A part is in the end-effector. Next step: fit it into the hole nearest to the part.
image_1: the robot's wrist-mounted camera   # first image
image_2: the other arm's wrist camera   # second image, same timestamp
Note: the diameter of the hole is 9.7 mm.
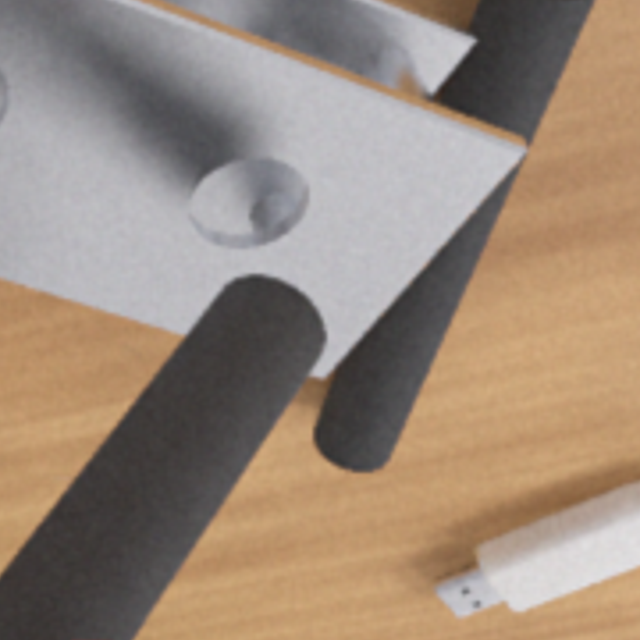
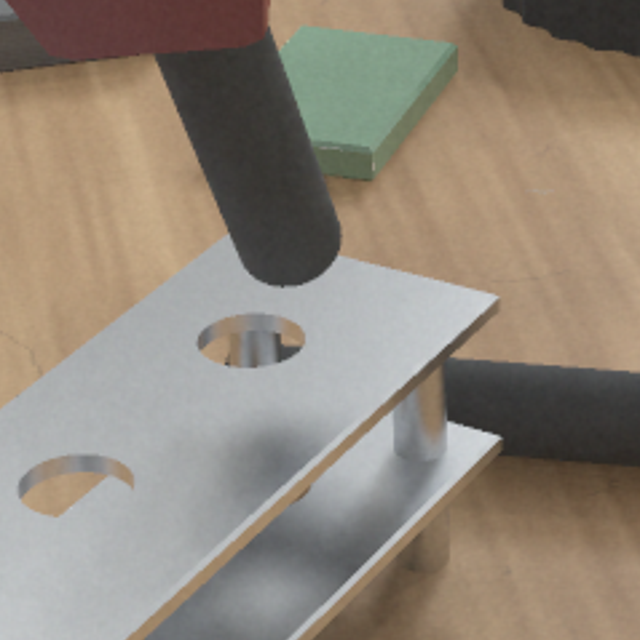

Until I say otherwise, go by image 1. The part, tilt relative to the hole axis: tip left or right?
Right

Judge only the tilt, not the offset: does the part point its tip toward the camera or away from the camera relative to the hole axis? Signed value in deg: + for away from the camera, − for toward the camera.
17

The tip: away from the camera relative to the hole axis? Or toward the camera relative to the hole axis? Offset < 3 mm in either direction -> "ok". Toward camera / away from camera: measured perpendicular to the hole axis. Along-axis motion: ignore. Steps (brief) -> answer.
Image 1: tip at (269,324), hole at (249,204)
Image 2: tip at (289,240), hole at (251,340)
Let g be the gap along the axis, d the offset away from image 1's camera, and s the offset to the right in image 1
s ≈ -0.8 mm
In image 1 it looks 9.5 mm out along the axis: 0.67 g + 0.74 d = 9.5
In image 2 it looks 3.8 mm across the axis (right is positive): 0.99 d - 0.15 s = 3.8
Solving: g = 10.1 mm, d = 3.7 mm
Final answer: Away
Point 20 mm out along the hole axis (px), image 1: (296,385)
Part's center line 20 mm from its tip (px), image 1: (158,479)
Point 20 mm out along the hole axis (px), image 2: (240,139)
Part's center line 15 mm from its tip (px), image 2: (256,154)
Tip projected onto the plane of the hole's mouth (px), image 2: (294,339)
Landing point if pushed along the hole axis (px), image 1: (247,239)

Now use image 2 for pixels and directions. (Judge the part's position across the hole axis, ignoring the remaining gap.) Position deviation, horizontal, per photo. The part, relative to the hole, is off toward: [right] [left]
Right

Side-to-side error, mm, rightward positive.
3.8 mm
